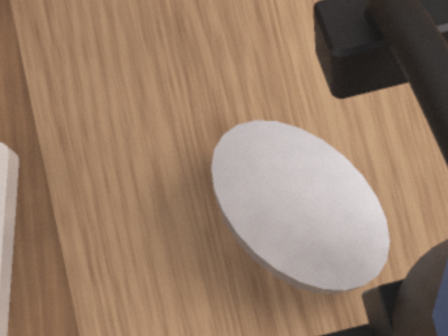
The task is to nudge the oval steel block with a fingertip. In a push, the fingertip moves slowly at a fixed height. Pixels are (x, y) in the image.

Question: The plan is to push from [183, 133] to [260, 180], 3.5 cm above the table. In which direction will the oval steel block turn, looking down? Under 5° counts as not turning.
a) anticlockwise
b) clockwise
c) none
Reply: c
